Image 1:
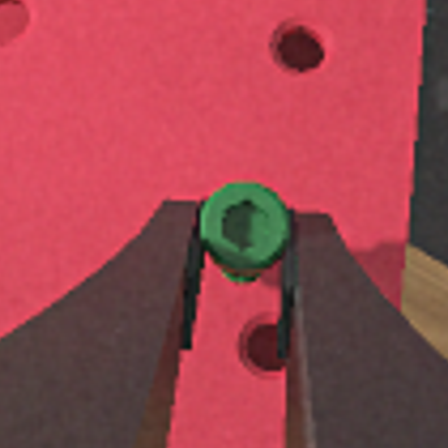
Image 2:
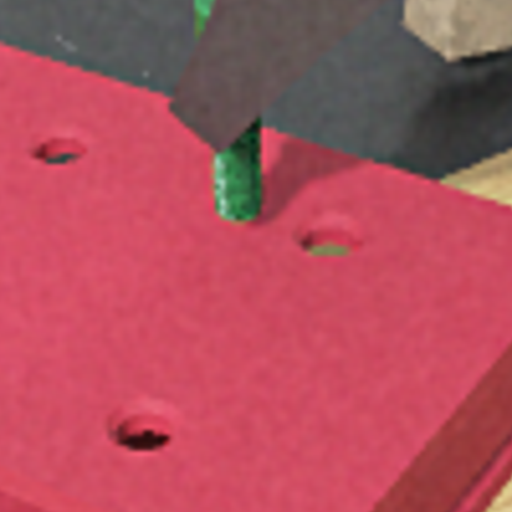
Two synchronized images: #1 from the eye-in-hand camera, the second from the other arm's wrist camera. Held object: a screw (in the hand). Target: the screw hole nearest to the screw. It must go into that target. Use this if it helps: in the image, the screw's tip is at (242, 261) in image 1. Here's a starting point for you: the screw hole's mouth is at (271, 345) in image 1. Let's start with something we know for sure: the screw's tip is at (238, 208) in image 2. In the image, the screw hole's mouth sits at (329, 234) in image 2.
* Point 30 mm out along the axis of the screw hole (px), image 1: (289, 318)
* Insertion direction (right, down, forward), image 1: [-0.01, 0.15, 0.99]
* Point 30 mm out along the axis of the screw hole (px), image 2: (325, 23)
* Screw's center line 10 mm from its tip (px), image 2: (237, 142)
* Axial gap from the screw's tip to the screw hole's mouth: 3.6 mm
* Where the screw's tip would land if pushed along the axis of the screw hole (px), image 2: (239, 232)
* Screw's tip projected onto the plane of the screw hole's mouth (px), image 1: (241, 266)

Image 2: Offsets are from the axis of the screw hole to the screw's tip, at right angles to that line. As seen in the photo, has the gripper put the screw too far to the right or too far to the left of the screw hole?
It has put it too far to the left.

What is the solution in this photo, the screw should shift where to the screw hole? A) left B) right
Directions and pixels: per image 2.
B

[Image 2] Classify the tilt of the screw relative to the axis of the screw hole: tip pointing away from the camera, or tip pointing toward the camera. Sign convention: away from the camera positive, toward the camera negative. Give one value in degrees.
3

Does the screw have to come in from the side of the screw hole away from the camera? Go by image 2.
Yes

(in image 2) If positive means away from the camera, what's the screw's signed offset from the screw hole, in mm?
+1.0 mm

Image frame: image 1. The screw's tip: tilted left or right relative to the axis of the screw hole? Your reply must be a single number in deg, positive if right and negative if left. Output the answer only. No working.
2

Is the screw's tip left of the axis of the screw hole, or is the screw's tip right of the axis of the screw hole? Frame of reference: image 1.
Left

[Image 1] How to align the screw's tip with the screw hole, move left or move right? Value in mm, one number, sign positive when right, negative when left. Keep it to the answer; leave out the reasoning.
3.8

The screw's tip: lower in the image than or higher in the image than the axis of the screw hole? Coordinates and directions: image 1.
Higher

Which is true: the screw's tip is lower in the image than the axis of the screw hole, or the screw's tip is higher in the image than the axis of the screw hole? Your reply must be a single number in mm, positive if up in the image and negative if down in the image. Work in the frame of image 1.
10.3
